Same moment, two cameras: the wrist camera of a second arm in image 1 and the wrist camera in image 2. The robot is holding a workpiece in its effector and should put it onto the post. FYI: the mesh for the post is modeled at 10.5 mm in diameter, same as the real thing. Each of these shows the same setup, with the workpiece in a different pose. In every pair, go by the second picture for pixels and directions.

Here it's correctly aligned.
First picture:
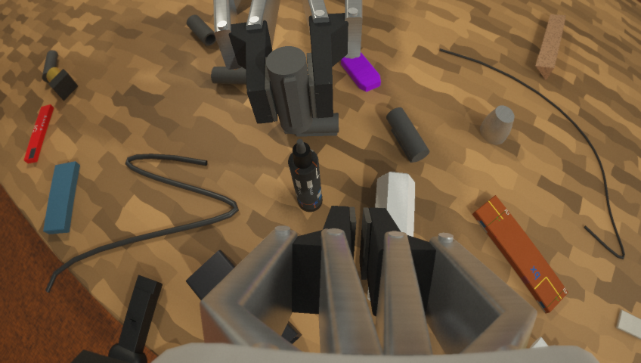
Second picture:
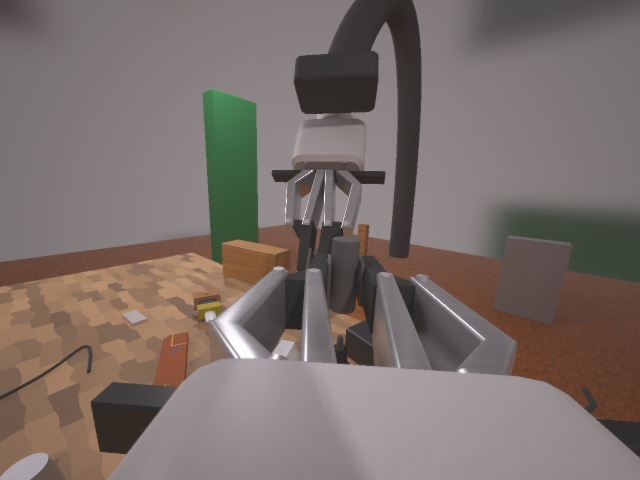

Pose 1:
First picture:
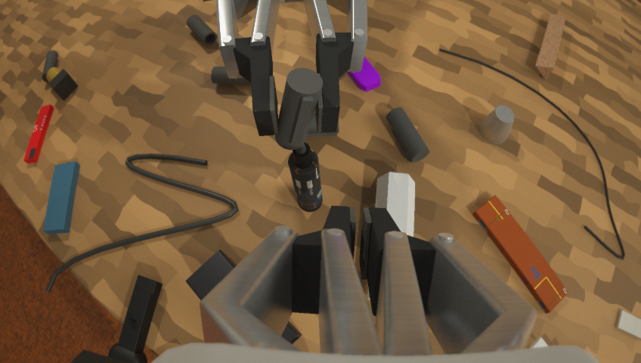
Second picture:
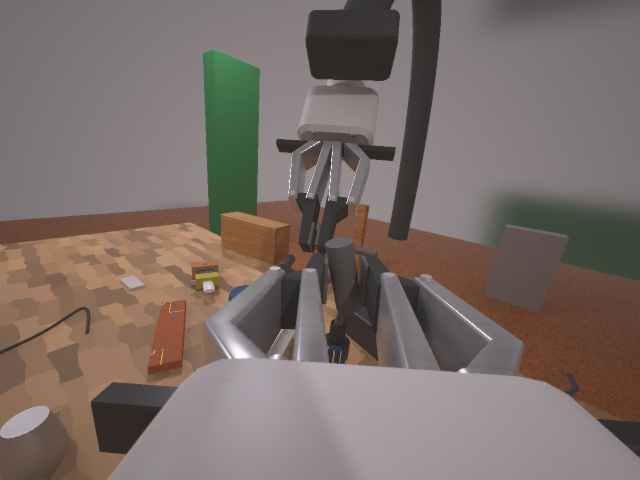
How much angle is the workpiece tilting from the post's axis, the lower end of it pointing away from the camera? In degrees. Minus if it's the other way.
5.1
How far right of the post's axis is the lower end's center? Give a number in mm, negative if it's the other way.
4.5
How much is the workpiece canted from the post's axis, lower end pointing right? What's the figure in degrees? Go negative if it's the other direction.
14.5
